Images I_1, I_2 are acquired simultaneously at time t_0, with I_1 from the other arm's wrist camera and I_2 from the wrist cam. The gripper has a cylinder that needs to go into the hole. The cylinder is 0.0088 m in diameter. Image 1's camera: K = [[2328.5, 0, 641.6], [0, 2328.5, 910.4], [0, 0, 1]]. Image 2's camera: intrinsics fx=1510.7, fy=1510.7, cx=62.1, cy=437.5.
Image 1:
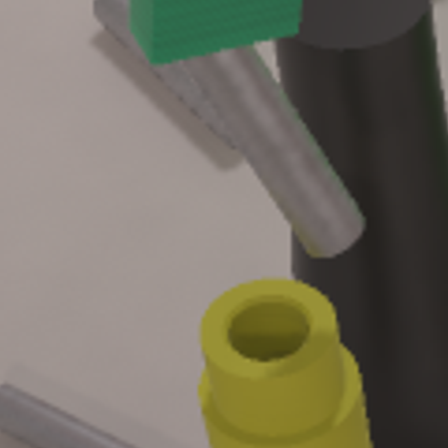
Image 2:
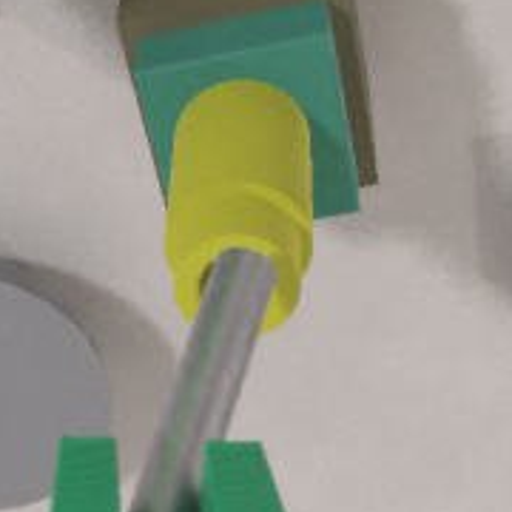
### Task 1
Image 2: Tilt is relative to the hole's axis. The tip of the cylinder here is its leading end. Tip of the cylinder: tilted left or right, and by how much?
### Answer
Right by 13°
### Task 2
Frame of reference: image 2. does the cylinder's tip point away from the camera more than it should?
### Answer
no
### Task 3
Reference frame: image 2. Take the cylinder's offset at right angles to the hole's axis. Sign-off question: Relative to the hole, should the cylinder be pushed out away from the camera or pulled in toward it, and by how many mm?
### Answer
Out away from the camera, 11.5 mm
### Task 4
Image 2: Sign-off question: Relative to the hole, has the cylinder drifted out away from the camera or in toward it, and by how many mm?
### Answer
In toward the camera, 11.5 mm
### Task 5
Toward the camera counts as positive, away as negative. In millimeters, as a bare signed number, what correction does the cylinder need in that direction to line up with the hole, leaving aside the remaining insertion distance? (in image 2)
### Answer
-11.5
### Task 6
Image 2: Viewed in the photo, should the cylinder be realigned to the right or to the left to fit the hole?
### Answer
Left
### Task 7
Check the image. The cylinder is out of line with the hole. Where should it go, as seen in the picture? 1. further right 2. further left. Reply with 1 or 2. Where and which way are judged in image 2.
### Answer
2
